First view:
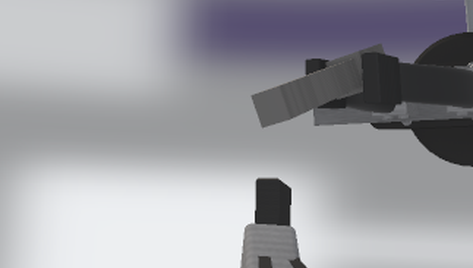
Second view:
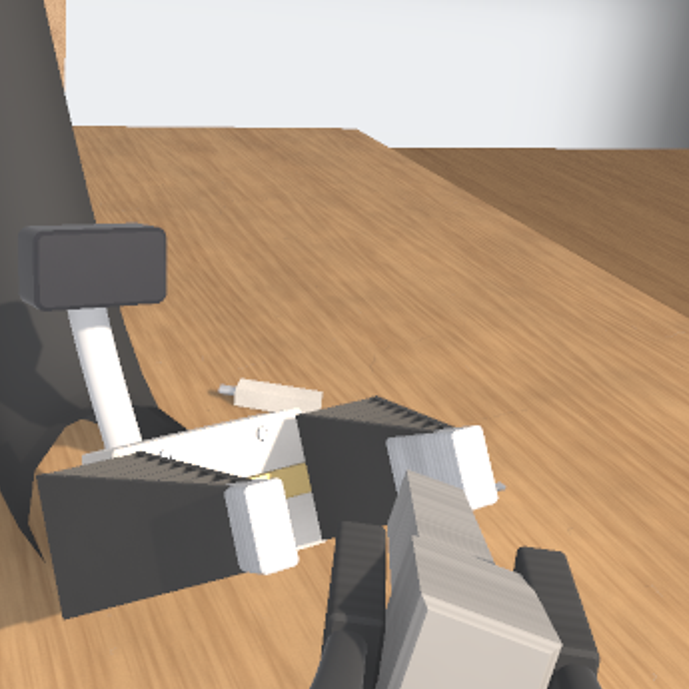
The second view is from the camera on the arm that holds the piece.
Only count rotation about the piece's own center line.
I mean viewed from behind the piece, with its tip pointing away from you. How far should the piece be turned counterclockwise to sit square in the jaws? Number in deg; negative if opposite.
11.9
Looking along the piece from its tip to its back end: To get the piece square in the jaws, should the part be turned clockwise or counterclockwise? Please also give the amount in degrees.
Clockwise, 11.9°
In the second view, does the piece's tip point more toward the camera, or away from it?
Away
